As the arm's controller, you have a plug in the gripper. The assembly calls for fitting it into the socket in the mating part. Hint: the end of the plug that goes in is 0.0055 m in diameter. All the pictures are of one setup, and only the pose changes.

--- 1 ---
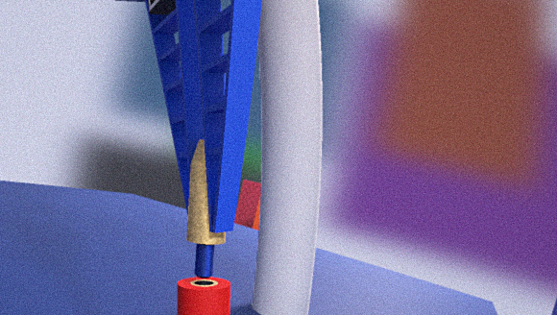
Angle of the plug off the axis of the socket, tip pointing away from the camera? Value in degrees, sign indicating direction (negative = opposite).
-1
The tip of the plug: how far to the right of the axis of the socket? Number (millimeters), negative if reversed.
0
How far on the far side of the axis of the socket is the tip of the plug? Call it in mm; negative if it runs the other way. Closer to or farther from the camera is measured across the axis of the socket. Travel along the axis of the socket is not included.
-5
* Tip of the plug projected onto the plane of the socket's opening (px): (203, 286)

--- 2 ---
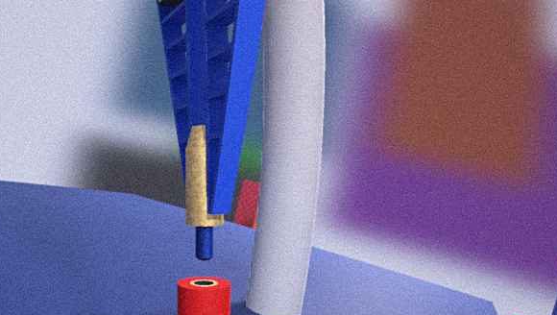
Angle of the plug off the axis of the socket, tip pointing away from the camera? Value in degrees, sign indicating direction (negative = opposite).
0
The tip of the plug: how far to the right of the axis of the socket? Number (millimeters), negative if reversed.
0
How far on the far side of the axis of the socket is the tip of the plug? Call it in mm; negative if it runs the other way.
0
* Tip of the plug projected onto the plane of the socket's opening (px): (204, 283)

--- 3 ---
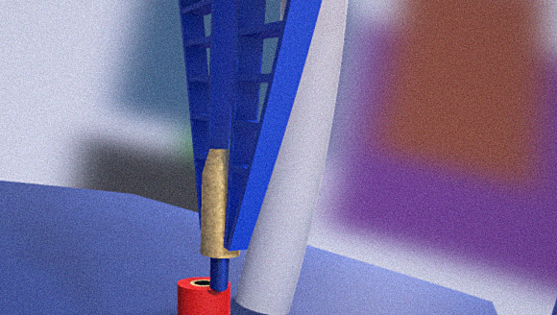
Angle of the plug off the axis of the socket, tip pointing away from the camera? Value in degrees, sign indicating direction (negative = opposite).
3
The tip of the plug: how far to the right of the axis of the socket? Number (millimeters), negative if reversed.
4
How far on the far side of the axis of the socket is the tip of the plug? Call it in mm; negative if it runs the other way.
-9
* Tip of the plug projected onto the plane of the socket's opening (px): (218, 290)

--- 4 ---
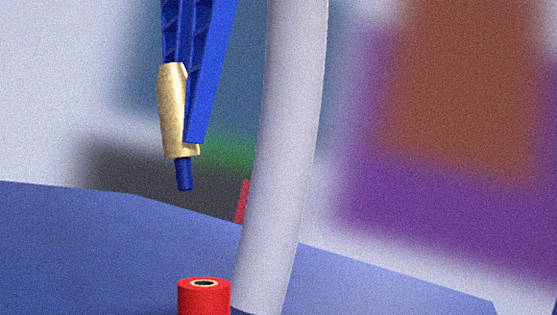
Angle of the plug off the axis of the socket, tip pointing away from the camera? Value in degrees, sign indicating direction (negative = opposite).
3
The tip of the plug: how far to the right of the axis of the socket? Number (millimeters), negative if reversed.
-6
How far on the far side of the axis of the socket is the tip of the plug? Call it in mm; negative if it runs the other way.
8
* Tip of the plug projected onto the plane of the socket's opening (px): (185, 277)

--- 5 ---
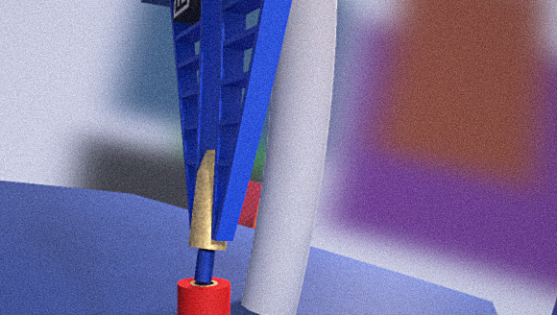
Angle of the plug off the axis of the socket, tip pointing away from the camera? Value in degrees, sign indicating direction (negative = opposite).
-8
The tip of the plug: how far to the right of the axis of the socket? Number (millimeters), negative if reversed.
0
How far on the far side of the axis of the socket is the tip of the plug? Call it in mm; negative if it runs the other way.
-3
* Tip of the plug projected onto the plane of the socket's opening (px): (202, 285)

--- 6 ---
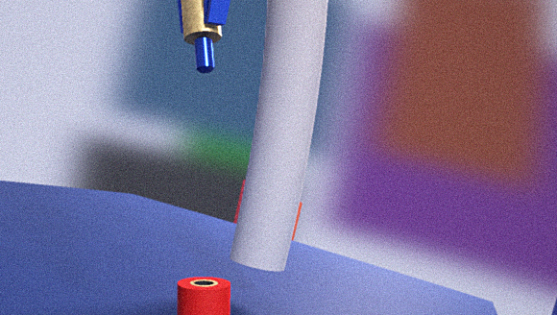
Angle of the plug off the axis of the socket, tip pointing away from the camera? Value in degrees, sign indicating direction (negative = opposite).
-7
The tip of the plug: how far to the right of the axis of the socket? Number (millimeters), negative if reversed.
0
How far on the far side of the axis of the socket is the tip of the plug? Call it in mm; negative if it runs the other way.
-2
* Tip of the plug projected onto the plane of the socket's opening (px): (205, 284)

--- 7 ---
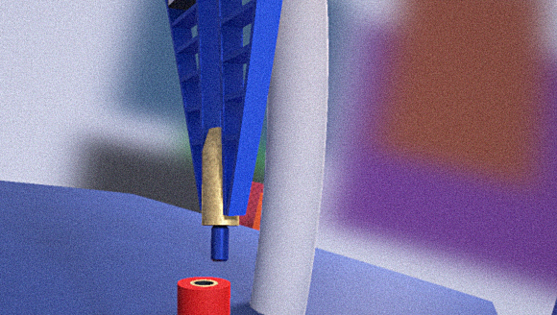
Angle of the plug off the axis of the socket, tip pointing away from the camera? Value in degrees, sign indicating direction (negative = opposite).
-9
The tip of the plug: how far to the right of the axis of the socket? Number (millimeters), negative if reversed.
5
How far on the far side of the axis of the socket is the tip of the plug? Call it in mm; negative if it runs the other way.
-2
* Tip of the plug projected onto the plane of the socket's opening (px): (219, 284)

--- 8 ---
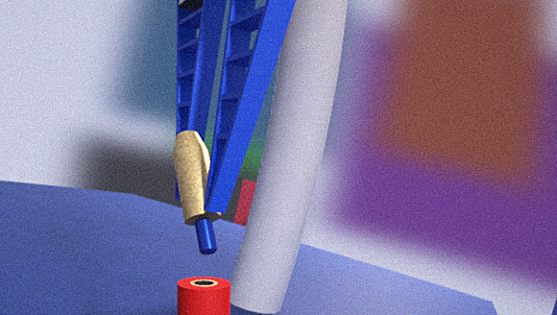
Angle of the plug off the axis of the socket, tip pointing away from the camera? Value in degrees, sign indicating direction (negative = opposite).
-24
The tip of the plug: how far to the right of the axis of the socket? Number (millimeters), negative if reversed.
1
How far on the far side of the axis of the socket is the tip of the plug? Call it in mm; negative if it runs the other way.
-2
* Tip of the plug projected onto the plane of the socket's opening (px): (208, 284)
